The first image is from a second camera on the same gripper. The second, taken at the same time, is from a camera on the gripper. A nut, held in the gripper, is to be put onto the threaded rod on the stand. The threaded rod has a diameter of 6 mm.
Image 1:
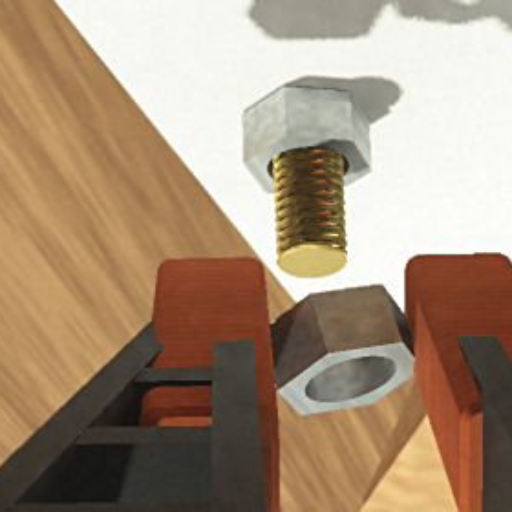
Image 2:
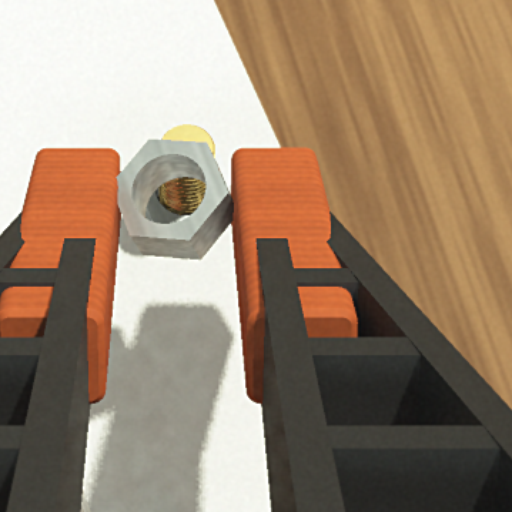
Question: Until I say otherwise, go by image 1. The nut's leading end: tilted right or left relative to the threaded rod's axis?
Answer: left
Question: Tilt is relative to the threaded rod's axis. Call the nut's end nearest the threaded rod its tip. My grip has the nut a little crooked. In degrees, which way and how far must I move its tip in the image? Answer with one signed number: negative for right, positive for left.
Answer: -13°
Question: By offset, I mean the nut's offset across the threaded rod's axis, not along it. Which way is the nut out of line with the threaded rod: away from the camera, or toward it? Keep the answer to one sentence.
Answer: It is out of line toward the camera.
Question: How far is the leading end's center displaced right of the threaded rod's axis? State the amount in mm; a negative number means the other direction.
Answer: 1.3
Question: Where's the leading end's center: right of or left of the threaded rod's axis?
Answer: right
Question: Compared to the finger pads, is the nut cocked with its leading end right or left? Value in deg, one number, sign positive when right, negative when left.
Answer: -13
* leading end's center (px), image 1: (331, 318)
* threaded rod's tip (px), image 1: (312, 264)
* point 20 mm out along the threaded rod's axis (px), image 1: (322, 496)
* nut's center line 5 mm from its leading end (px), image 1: (350, 378)
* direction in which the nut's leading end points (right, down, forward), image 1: [-0.23, -0.83, 0.50]
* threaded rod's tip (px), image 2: (186, 147)
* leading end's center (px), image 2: (181, 210)
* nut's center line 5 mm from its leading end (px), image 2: (168, 188)
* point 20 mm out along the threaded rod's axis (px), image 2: (188, 45)
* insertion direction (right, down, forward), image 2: [0.00, 0.47, 0.88]
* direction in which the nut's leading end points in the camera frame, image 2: [0.23, 0.44, 0.87]
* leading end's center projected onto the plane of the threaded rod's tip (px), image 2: (181, 257)
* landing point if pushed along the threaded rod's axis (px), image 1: (325, 189)
